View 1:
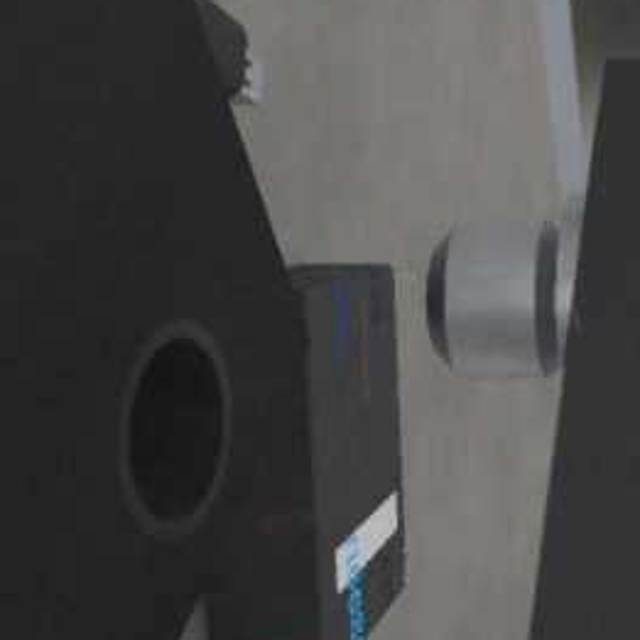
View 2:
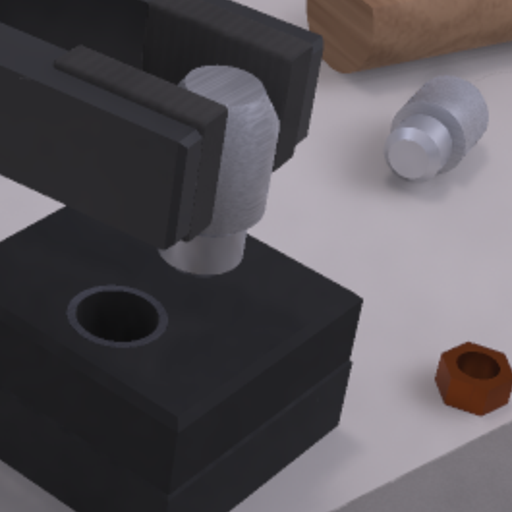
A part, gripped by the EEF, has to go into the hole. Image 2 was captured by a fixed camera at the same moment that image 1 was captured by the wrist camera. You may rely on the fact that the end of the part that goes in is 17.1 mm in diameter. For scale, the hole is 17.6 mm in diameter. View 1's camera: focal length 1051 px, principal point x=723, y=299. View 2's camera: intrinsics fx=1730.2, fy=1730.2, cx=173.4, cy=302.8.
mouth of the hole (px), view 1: x=179, y=428
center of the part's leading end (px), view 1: x=441, y=299
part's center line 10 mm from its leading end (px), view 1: x=535, y=299
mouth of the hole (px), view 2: x=117, y=315
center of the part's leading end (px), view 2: x=198, y=259
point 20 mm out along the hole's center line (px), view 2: x=126, y=237
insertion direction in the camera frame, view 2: [-0.11, 0.79, 0.60]
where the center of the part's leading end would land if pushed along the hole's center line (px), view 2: x=185, y=347
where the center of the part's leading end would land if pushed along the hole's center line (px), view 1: x=232, y=299

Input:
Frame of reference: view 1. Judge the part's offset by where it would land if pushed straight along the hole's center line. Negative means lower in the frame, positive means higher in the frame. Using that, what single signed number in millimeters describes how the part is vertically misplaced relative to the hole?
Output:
+13 mm

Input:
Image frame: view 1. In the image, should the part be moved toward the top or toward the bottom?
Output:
Bottom

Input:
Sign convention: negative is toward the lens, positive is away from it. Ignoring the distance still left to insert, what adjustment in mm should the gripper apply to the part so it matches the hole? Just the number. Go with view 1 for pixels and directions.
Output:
-10

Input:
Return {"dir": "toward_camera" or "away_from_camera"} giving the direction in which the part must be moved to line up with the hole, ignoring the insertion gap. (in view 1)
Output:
{"dir": "toward_camera"}

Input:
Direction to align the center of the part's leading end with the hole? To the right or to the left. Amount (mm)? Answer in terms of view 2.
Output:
15 mm left

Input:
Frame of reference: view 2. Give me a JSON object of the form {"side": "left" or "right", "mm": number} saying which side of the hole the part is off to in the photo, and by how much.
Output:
{"side": "right", "mm": 15}
